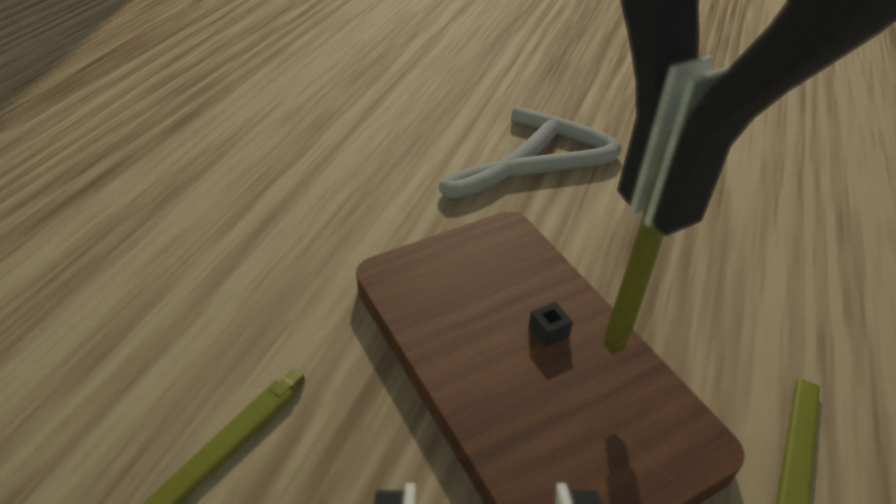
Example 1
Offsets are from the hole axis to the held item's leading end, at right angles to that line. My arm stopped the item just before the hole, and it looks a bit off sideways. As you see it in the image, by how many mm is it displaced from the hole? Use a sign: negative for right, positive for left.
-15.8 mm
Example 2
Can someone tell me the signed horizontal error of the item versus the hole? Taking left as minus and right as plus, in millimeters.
+15.8 mm
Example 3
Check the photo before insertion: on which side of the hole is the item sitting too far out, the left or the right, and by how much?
The right, 15.8 mm
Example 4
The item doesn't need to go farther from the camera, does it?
Yes, it does.
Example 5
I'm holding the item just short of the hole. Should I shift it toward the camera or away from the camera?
I should shift it away from the camera.
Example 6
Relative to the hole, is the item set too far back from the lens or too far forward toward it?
Too far forward toward the lens, 8.7 mm.
